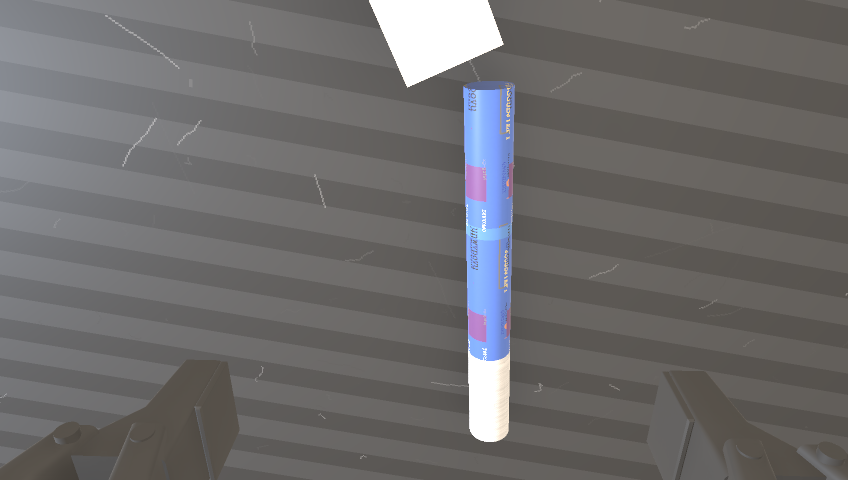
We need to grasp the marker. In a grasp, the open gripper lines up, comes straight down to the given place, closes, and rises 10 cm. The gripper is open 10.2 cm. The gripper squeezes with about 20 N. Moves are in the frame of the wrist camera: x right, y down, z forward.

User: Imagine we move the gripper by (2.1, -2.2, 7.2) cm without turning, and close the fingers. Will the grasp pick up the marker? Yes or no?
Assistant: Yes
